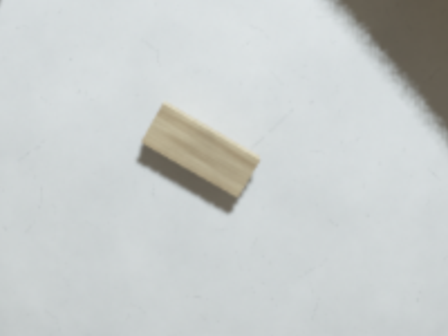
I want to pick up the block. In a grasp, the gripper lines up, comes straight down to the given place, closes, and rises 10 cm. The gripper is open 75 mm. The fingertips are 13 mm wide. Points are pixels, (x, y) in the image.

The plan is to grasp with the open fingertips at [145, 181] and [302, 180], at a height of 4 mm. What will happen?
It slips out as the fingers close.
